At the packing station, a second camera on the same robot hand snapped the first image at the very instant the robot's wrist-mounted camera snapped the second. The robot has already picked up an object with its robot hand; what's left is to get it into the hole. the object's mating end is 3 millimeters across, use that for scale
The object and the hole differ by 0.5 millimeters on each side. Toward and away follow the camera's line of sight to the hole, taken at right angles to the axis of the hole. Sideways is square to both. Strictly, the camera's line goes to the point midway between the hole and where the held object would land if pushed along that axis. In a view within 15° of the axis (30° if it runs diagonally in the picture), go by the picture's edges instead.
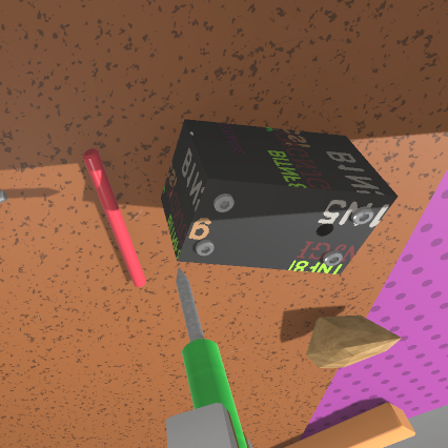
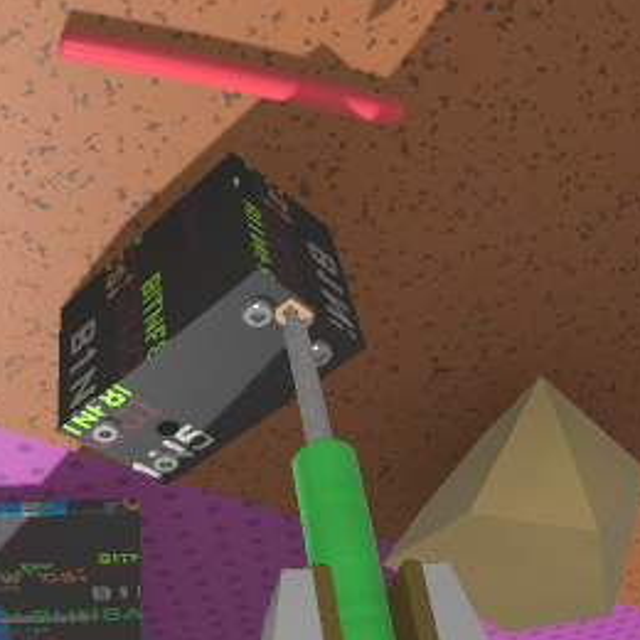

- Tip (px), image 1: (178,268)
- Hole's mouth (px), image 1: (324,229)
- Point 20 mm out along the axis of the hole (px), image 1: (360,287)
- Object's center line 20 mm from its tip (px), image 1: (194,331)
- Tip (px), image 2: (289,306)
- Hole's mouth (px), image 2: (167,428)
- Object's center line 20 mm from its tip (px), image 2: (316,424)
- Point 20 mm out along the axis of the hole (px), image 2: (175,533)
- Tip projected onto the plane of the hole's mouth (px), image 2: (282,273)
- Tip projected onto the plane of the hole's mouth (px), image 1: (174,251)
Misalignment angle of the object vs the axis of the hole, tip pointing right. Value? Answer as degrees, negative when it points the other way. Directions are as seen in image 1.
0
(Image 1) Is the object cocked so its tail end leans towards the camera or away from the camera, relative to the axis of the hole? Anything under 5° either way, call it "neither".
neither
